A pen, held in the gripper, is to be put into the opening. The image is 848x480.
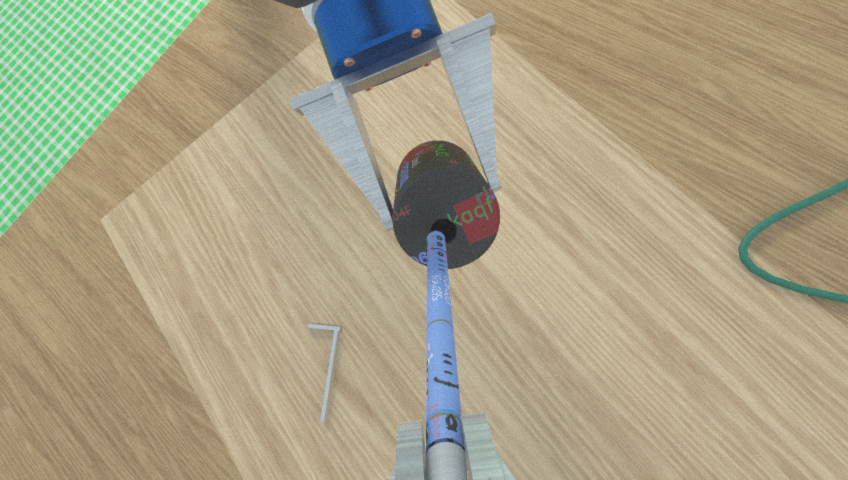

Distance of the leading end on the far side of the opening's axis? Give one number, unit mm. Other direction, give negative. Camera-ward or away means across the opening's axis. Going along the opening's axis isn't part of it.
-1.8
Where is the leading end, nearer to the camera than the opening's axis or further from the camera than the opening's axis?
nearer
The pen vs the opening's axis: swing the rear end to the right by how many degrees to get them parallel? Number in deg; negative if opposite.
2
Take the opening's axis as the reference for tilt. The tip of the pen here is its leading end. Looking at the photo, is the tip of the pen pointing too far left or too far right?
It's pointing too far right.
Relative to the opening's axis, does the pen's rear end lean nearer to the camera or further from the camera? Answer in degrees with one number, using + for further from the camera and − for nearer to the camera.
1
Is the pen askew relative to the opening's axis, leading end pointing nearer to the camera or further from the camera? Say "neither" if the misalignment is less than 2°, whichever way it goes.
neither
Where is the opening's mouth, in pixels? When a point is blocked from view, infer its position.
(443, 231)
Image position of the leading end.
(435, 230)
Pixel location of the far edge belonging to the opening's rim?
(445, 243)
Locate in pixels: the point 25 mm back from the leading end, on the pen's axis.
(436, 252)
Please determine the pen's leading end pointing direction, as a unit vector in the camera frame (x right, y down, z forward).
[0.00, -0.37, 0.93]
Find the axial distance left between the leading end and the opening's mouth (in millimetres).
2.2 mm
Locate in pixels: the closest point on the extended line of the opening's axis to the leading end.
(444, 233)
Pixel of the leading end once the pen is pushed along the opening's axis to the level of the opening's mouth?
(435, 229)
